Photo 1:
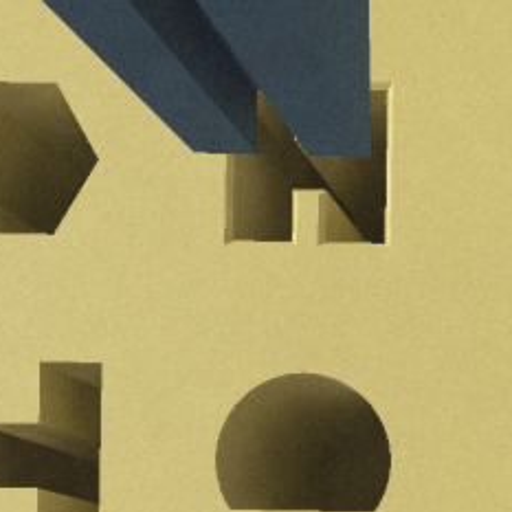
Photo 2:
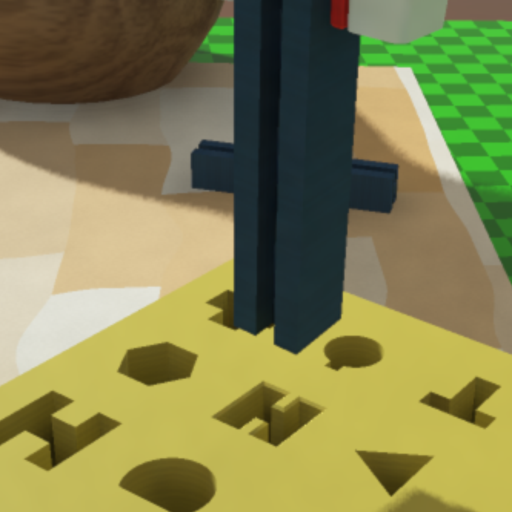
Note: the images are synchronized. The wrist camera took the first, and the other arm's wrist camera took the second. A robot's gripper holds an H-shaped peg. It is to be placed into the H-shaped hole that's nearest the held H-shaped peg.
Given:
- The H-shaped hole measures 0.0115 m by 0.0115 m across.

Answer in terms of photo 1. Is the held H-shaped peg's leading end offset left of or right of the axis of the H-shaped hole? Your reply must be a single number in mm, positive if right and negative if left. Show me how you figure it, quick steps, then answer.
Lower end at [282, 66], H-shaped hole at [308, 163]
Gap along the axis ≈ 16.9 mm
Pushed straight in, it lands at [350, 165]
Its miss has a component of 42.1 px right
Scale that way ≈ 13.35 px/mm
Offset = 42.1 / 13.35 = 3.2 mm
Answer: +3.2
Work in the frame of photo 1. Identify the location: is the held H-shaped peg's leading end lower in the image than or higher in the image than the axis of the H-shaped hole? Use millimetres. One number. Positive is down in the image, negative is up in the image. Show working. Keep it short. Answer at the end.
Lower end at [282, 66], H-shaped hole at [308, 163]
Gap along the axis ≈ 16.9 mm
Pushed straight in, it lands at [350, 165]
Its miss has a component of 2.1 px down in the image
Scale that way ≈ 13.35 px/mm
Offset = 2.1 / 13.35 = 0.2 mm
Answer: +0.2
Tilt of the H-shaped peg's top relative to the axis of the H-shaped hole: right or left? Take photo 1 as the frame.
right
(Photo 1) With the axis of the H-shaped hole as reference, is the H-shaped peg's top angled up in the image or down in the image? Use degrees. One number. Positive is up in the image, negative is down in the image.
-4
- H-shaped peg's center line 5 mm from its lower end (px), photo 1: [262, 36]
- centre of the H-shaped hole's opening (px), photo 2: [269, 412]
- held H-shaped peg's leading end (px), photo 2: [288, 323]
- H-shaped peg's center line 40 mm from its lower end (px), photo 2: [297, 63]
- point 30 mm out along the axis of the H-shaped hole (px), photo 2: [271, 235]
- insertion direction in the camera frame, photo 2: [-0.08, 0.86, 0.50]
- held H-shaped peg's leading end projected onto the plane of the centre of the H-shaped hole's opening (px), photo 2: [286, 420]
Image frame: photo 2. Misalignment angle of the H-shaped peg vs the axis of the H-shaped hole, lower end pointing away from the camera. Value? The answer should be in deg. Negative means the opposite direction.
+6
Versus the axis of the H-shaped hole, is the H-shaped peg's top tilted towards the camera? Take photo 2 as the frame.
yes
